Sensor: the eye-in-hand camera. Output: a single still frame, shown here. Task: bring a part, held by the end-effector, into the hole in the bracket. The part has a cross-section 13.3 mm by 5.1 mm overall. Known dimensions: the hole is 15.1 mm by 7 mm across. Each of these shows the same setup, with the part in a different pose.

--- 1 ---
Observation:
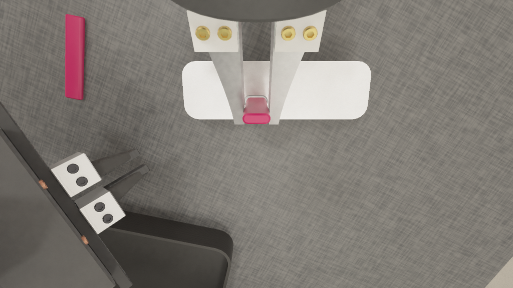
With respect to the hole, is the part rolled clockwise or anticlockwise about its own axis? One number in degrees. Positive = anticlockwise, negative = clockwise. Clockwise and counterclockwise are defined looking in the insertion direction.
0.0

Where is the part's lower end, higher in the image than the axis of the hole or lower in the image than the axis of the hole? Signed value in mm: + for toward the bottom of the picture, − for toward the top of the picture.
-0.2
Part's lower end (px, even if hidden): (256, 101)
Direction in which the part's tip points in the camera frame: [0.00, -0.28, 0.96]

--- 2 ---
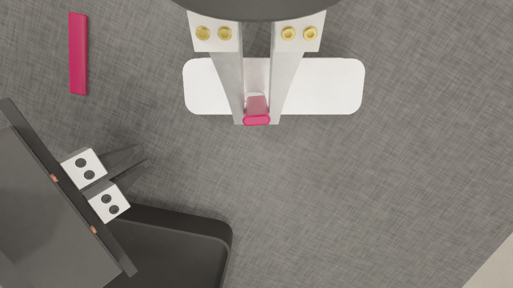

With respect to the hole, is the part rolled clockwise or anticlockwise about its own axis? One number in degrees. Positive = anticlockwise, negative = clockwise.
4.6

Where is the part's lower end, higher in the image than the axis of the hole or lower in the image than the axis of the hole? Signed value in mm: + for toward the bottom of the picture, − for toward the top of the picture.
-0.1
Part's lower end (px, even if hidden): (256, 99)
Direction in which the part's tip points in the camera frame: [0.00, -0.32, 0.95]

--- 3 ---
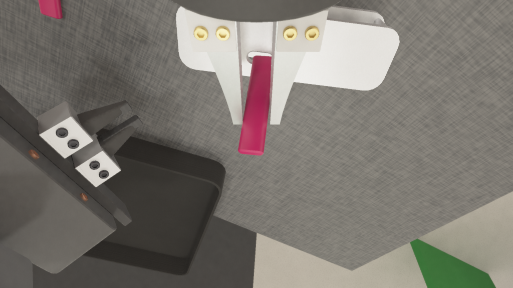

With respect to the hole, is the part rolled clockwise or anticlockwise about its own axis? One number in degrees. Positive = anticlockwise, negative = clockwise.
6.7

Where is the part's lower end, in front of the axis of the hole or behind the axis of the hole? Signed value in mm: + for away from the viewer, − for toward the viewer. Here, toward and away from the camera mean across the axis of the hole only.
-1.3
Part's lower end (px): (264, 57)
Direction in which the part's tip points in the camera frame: [0.13, -0.92, 0.38]

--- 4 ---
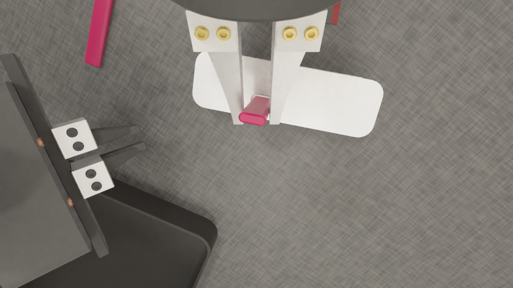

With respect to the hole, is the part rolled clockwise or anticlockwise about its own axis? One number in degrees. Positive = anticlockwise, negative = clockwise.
0.0

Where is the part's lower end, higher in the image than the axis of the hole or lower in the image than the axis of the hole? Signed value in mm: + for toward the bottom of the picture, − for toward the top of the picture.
-0.2
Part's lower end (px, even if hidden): (262, 100)
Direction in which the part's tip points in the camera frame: [0.10, -0.29, 0.95]

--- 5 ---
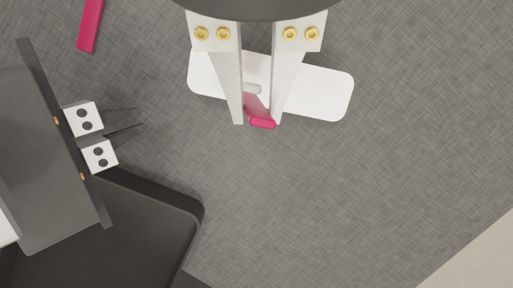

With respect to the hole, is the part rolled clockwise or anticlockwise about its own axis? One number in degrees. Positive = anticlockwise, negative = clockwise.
-1.6

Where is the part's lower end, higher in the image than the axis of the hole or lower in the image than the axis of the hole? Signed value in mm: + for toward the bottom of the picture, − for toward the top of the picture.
1.8
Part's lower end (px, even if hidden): (247, 96)
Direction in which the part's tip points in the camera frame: [-0.14, -0.36, 0.92]

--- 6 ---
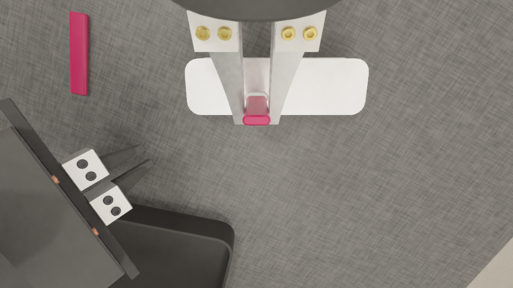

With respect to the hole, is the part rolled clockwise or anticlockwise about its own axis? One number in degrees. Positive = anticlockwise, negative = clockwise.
0.0

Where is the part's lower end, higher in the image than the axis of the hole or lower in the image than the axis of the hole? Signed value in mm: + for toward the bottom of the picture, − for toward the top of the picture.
0.0
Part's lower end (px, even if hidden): (256, 99)
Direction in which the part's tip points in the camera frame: [0.00, -0.32, 0.95]

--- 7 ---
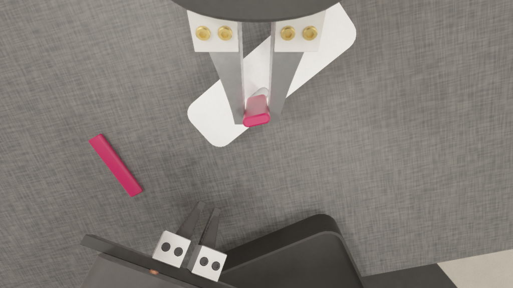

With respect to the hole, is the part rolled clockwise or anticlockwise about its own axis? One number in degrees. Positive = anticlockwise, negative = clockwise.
-26.0

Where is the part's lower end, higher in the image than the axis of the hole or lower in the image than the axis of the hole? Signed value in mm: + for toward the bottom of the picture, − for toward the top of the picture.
0.6
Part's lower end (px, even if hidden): (256, 99)
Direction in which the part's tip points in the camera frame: [0.00, -0.32, 0.95]

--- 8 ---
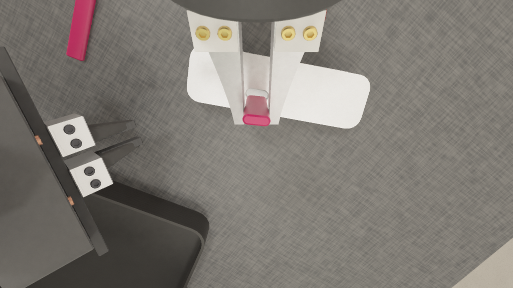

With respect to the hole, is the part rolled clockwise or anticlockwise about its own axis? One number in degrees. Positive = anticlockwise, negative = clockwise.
4.4

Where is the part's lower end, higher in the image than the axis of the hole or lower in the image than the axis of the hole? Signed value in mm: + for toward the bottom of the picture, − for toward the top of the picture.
1.9
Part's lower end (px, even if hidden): (256, 99)
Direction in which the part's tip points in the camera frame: [0.00, -0.32, 0.95]
